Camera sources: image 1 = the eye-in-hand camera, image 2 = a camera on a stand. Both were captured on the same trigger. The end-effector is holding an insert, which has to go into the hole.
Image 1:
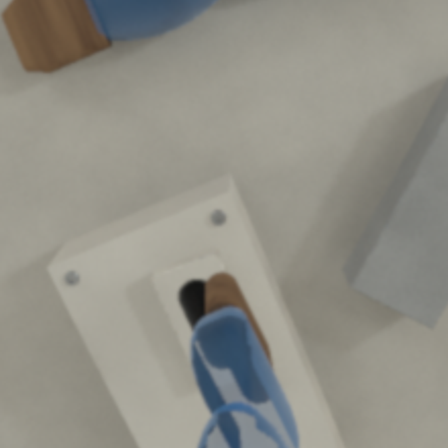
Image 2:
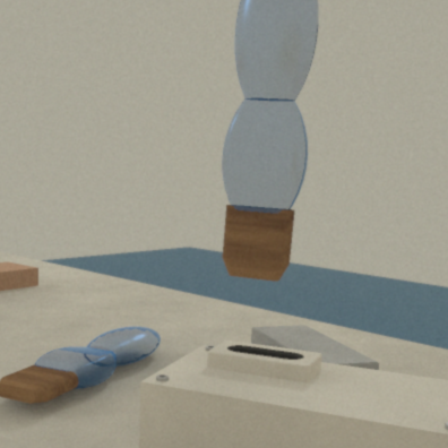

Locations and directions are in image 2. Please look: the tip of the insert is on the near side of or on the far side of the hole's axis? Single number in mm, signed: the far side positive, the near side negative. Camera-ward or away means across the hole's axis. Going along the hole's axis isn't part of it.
14.3

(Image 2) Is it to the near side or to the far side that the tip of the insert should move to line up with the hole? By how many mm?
14.3 mm to the near side

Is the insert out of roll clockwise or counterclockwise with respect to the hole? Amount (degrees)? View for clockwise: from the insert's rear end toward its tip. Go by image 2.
2 degrees counterclockwise

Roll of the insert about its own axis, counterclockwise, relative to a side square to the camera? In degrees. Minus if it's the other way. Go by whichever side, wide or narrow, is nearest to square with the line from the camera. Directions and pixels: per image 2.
-15

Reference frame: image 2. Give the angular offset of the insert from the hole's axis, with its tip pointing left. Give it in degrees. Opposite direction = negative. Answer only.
2

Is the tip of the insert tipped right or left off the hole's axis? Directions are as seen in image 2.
left
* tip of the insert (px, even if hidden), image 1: (237, 310)
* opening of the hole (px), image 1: (210, 325)
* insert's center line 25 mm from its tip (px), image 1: (241, 352)
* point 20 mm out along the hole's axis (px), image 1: (207, 354)
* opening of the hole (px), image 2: (264, 352)
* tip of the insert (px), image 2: (253, 277)
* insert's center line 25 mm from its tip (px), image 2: (260, 209)
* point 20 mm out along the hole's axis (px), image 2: (268, 297)
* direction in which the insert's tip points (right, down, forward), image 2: [-0.06, 0.97, 0.22]
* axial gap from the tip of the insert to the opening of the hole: 24.6 mm
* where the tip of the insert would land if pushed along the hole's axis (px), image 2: (250, 341)
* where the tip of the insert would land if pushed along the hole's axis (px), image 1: (236, 278)
